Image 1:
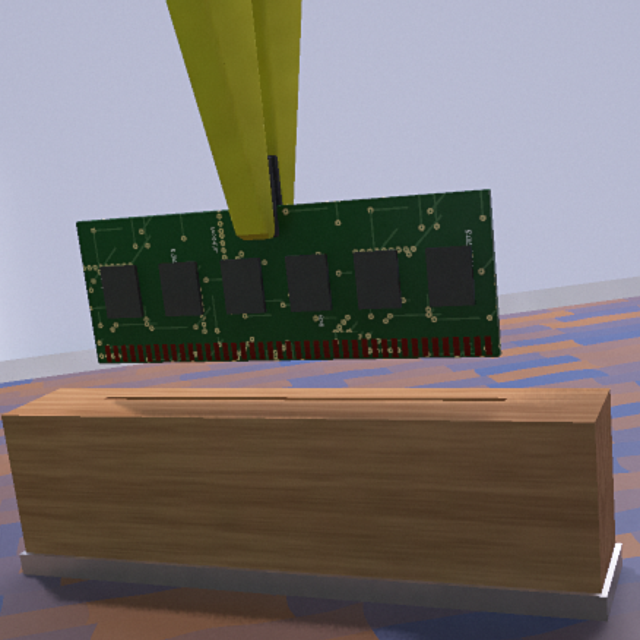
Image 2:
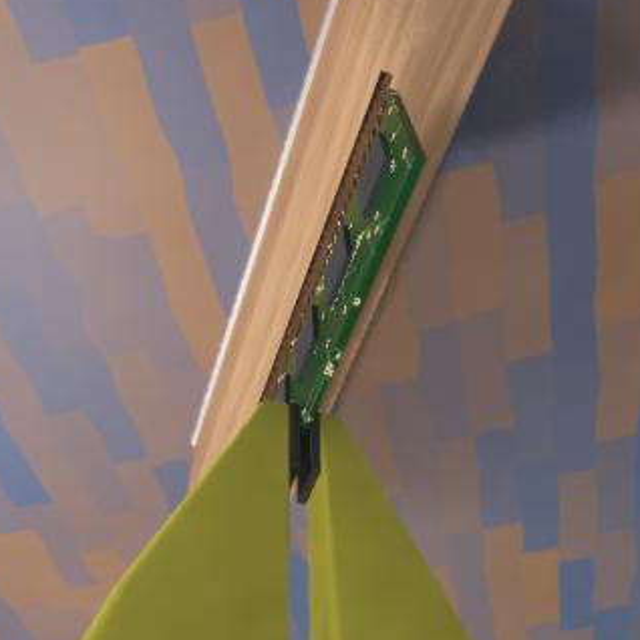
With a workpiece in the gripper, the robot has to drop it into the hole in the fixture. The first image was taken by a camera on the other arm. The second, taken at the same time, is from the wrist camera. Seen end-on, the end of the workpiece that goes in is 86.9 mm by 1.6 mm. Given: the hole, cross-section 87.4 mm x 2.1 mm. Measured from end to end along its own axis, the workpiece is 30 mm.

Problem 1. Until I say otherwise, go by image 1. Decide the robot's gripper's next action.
It's lined up and straight, so guide it straight in.
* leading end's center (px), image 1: (285, 360)
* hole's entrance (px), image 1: (290, 398)
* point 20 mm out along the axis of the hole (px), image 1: (279, 300)
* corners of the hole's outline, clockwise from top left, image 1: (109, 399), (115, 396), (498, 397), (496, 401)
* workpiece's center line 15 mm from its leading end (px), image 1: (276, 285)
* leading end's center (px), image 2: (298, 334)
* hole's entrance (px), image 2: (297, 312)
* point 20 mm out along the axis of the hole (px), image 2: (298, 369)
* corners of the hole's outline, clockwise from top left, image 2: (377, 80), (390, 85), (241, 475), (232, 473)
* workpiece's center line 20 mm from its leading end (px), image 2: (299, 399)
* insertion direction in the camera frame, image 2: [-0.01, -0.61, 0.79]
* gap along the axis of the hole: 8.1 mm
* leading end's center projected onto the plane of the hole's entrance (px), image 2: (298, 313)
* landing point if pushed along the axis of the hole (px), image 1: (289, 399)
